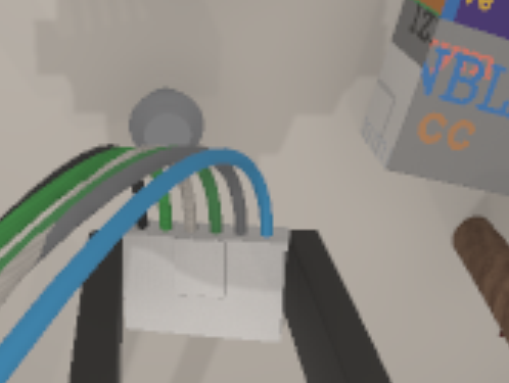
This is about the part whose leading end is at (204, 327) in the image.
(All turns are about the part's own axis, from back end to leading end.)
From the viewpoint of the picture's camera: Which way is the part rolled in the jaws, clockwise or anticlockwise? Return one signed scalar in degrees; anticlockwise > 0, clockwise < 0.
-16

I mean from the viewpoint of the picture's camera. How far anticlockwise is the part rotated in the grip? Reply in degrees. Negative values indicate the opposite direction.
-16

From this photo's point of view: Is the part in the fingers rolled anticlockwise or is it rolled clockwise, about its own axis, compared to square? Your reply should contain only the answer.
clockwise

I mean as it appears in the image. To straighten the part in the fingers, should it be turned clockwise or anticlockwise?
anticlockwise
